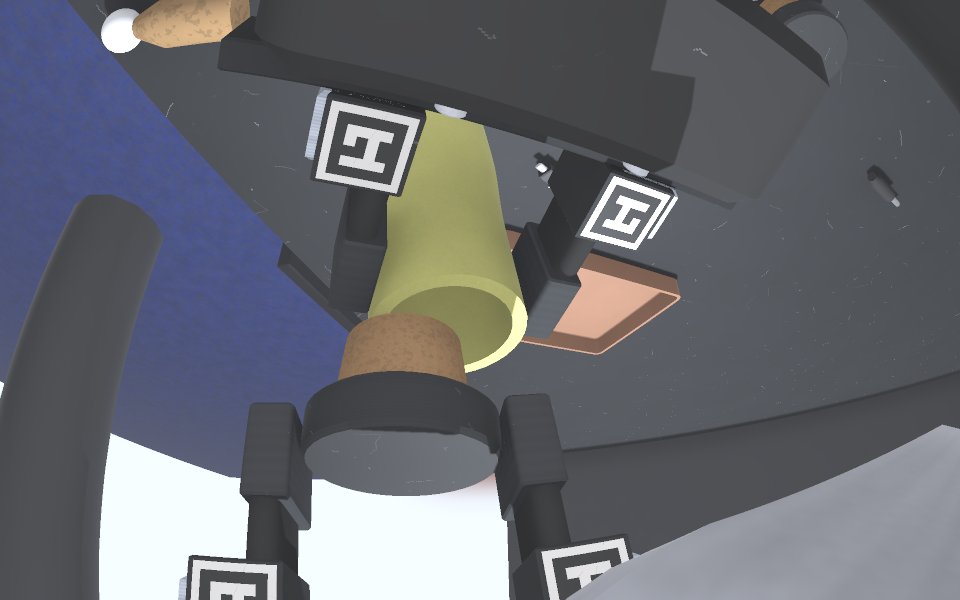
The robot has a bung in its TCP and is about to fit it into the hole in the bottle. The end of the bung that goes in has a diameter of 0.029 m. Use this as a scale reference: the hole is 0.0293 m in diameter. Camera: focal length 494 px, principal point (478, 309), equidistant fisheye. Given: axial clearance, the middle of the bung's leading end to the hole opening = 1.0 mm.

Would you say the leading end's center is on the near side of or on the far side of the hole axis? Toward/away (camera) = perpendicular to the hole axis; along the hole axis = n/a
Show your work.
Leading end at (403, 348), hole at (448, 331)
Gap along the axis ≈ 1.0 mm
Pushed straight in, it lands at (403, 344)
Its miss has a component of 10.4 px to the far side
Scale that way ≈ 2.7 px/mm
Offset = 10.4 / 2.7 = 3.9 mm
Answer: Far side

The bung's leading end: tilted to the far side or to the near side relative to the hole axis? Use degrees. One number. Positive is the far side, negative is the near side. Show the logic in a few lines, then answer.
Leading end at (403, 348)
20 mm back along its center line: (401, 427)
If it were straight, that would be at (407, 426)
The difference has a component of 1.5 px to the far side
At about 2.25 px/mm, that's 1.5 / 2.25 = 0.7 mm
Its rear end leans asin(0.7 / 20) = 2° that way, so its leading end points to the near side
Answer: -2

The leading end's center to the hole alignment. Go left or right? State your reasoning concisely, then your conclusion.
Leading end at (403, 348), hole at (448, 331)
Gap along the axis ≈ 1.0 mm
Pushed straight in, it lands at (403, 344)
Its miss has a component of 45.9 px left
Scale that way ≈ 4.4 px/mm
Offset = 45.9 / 4.4 = 10.4 mm
Answer: Right

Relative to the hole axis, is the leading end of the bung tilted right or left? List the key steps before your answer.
Leading end at (403, 348)
20 mm back along its center line: (401, 427)
If it were straight, that would be at (407, 426)
The difference has a component of 5.8 px left
At about 4.83 px/mm, that's 5.8 / 4.83 = 1.2 mm
Its rear end leans asin(1.2 / 20) = 3° that way, so its leading end points right
Answer: Right

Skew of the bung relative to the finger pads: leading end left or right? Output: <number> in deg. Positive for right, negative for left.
3

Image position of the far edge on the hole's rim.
(448, 367)

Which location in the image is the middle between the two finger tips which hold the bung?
(400, 427)

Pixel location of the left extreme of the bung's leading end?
(347, 349)

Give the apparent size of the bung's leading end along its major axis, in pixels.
114 px

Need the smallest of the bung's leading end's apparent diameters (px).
65 px

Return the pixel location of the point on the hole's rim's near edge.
(447, 286)

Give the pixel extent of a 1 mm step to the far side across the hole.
2.8

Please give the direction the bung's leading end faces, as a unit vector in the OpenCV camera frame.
[-0.06, -0.78, 0.63]

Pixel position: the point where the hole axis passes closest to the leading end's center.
(448, 334)

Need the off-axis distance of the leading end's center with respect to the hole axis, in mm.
11.1 mm
